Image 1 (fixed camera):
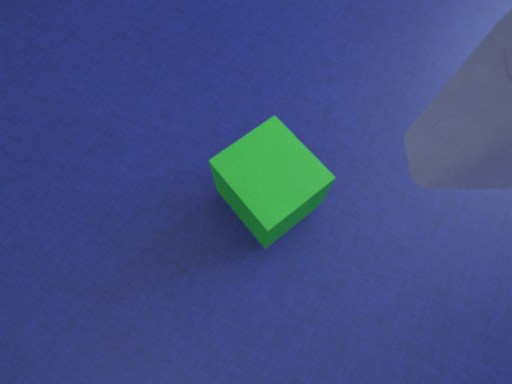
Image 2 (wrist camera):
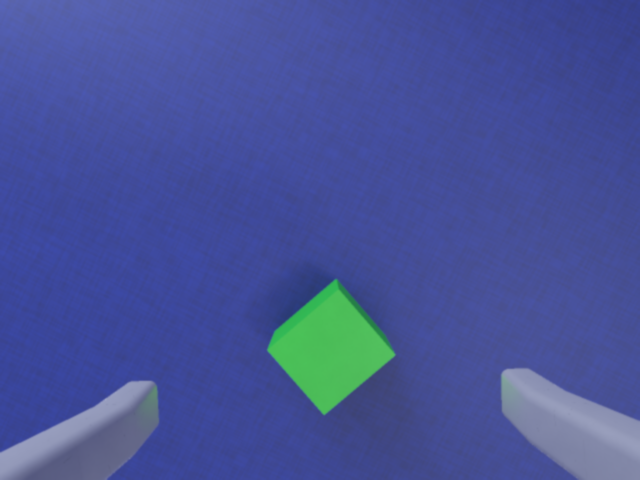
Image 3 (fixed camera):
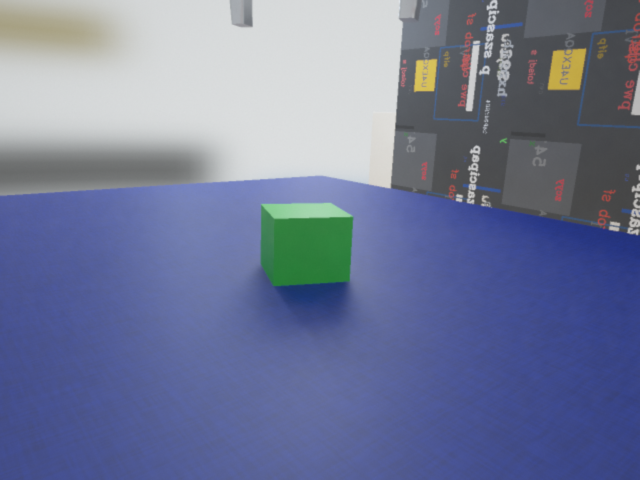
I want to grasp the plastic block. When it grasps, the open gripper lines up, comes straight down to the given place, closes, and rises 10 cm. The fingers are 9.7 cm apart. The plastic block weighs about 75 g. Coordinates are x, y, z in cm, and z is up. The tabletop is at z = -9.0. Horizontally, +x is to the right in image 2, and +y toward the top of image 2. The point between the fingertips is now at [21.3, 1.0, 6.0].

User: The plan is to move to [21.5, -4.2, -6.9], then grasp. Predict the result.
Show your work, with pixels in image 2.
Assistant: Open fingertips: [240, 409] and [419, 403]
Their height above the table: 2.1 cm
Way in: clear.
The fingers overlap it by 1.9 cm from their tips.
They meet a corner or a slope.
That's too steep for friction to hold.
Answer: It slips out as the fingers close.
